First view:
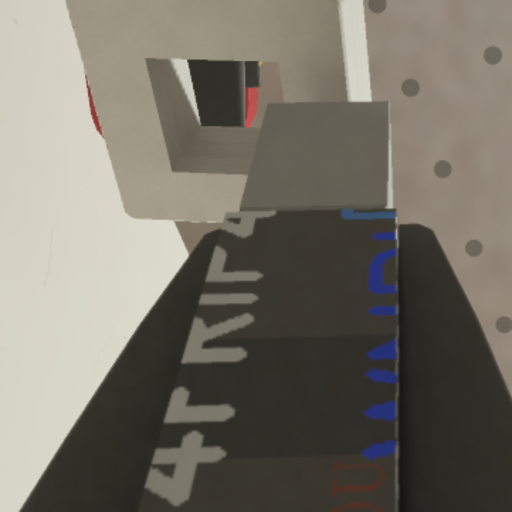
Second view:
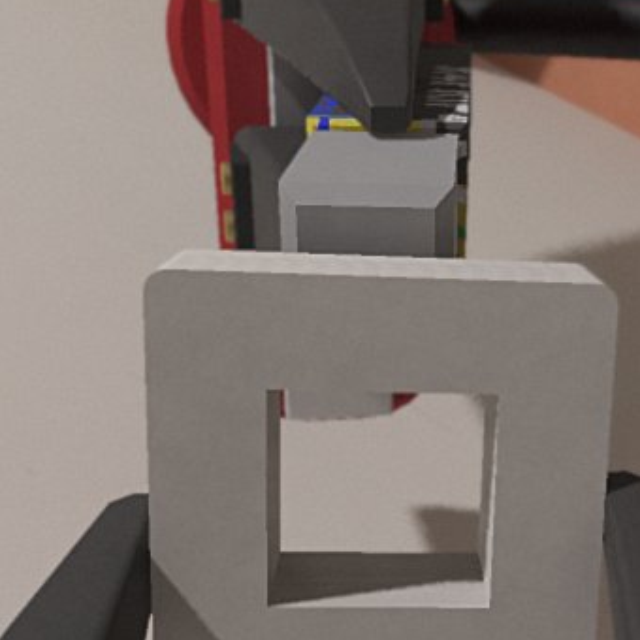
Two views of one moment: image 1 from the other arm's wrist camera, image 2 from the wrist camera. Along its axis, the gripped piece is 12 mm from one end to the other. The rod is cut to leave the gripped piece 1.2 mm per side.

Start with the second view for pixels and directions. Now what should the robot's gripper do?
Swing the gripped piece's tail end 9 degrees away from the camera, pivoting on its leading end. Move the gripped piece 4.6 mm left and 13.7 mm towards the camera. Then push it straight on.
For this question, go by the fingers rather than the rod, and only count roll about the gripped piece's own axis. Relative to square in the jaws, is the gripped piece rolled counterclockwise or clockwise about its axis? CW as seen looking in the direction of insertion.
Clockwise
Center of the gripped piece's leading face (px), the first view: (222, 119)
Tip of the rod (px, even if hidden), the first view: (333, 149)
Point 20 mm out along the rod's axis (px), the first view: (341, 82)
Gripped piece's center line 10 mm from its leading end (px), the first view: (244, 82)
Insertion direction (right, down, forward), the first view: [0.05, 0.53, -0.85]
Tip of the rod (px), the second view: (366, 273)
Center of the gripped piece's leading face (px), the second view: (382, 457)
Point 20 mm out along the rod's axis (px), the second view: (342, 355)
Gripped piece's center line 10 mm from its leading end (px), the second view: (381, 493)
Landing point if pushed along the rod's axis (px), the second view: (386, 430)
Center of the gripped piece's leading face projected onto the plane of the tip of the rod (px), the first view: (215, 140)
